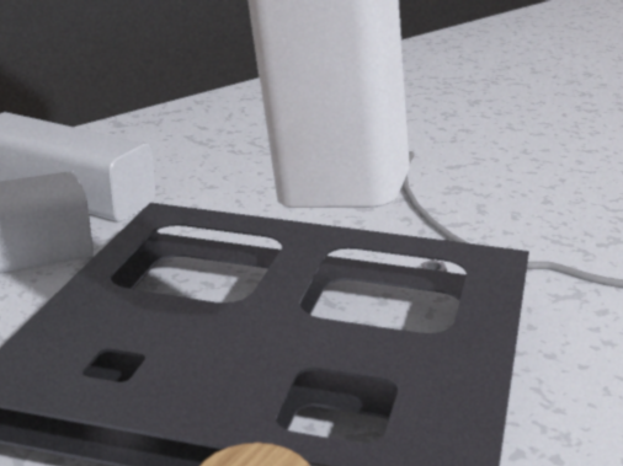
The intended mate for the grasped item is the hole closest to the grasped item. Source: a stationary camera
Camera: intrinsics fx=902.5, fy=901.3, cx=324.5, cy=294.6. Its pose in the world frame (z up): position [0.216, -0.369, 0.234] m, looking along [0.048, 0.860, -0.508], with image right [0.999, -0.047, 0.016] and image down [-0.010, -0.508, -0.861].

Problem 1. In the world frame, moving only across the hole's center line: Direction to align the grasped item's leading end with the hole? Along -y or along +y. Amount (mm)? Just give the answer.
13 mm -y

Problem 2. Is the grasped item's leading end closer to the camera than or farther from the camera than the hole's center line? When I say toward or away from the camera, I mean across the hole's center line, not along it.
Farther

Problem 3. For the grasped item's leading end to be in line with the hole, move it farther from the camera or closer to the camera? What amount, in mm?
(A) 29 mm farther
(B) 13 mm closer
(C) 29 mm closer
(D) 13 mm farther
B

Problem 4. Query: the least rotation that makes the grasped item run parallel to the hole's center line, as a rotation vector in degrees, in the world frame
[3, 7, 0]

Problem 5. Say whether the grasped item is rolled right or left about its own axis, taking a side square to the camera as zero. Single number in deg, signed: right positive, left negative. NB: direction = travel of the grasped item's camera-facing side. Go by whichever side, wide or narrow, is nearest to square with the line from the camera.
-15

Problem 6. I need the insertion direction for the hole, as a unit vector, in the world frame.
[0.00, 0.00, -1.00]

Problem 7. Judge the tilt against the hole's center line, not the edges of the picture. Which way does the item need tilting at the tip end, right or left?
Left

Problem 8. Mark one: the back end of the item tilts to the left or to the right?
left

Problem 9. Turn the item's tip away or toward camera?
away

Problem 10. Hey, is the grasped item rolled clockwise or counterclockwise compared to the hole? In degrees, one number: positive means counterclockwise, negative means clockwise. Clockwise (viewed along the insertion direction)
1
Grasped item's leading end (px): (345, 185)
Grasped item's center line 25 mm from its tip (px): (337, 112)
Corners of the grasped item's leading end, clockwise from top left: (305, 165), (409, 164), (390, 207), (275, 207)
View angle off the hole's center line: 53 degrees
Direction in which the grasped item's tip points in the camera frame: [0.11, 0.88, 0.47]
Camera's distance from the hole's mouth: 33.4 cm

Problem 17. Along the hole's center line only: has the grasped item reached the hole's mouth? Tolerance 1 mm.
No
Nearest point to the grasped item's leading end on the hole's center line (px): (344, 201)
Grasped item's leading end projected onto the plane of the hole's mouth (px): (339, 381)
